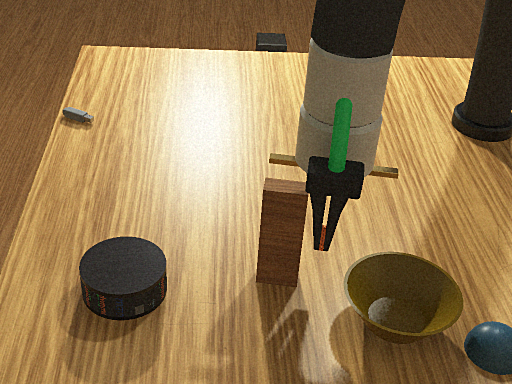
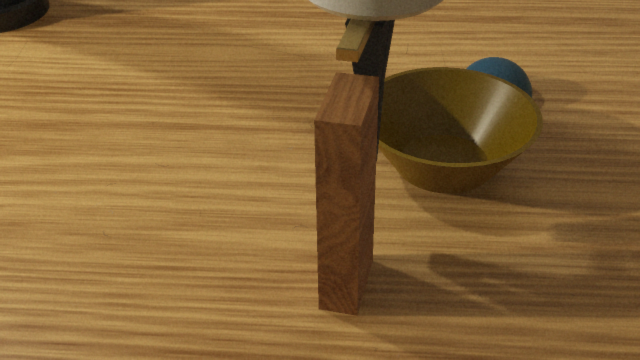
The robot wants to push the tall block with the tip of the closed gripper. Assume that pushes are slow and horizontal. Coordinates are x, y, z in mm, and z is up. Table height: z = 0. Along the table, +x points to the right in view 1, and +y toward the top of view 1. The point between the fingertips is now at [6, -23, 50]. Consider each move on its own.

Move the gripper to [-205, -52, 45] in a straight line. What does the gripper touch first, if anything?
The tall block

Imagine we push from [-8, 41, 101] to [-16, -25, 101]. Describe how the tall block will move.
It starts to tip over.

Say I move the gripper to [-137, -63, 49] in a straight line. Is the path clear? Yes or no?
No

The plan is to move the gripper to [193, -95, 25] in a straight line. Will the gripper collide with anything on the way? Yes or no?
Yes
